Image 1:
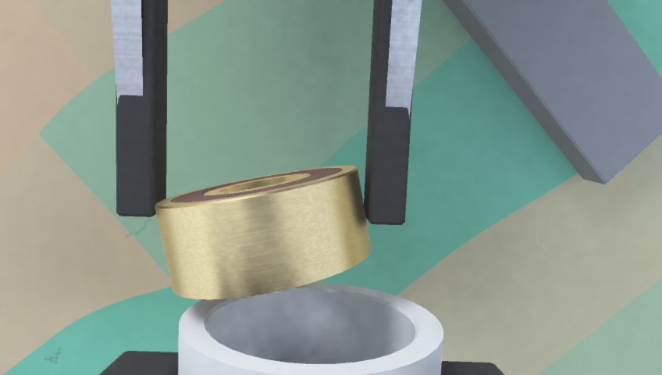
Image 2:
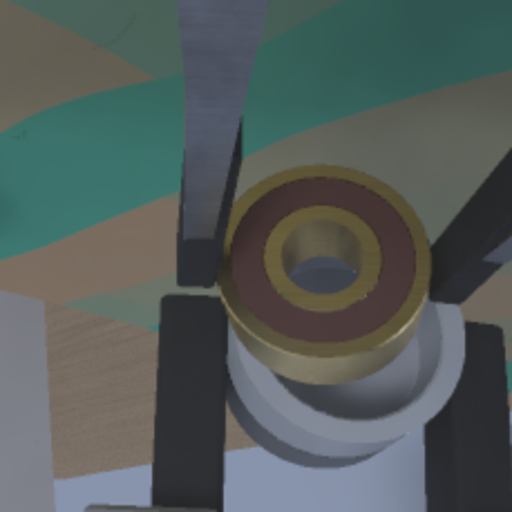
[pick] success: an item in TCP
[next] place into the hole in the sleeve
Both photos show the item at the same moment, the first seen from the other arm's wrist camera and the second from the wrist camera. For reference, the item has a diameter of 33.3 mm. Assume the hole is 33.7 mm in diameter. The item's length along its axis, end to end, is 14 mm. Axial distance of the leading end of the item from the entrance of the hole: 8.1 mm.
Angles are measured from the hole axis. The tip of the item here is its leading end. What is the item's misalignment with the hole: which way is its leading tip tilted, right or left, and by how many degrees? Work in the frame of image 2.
Right, 12 degrees

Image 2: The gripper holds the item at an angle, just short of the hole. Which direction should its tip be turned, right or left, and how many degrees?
Left, 12 degrees

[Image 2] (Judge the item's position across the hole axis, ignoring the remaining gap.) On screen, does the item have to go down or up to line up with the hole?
Down

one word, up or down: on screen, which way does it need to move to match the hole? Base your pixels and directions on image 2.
down

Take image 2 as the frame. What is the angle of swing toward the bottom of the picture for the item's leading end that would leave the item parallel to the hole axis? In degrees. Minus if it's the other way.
-1
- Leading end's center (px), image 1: [273, 264]
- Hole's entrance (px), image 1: [312, 319]
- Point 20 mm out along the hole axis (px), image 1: [317, 198]
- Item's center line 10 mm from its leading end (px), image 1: [262, 206]
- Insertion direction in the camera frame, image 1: [-0.04, 0.99, 0.12]
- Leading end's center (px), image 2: [324, 290]
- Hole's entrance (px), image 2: [353, 326]
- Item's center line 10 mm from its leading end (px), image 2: [323, 266]
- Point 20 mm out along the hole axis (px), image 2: [383, 285]
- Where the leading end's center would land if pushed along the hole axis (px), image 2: [314, 306]
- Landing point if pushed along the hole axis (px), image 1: [271, 311]

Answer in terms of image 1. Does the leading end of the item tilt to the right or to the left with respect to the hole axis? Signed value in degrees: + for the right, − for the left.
12

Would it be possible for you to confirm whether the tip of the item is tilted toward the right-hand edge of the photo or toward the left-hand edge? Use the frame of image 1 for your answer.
It is tilted toward the right-hand edge.
